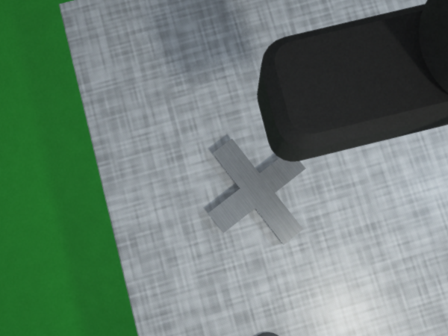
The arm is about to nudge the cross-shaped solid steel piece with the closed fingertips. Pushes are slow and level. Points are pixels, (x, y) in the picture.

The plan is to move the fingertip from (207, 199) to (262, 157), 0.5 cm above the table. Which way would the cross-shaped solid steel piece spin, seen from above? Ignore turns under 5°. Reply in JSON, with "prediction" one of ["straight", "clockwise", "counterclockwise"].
{"prediction": "clockwise"}

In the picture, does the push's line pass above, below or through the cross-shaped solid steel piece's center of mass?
Above it

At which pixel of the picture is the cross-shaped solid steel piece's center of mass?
(257, 190)

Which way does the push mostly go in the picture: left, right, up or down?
right
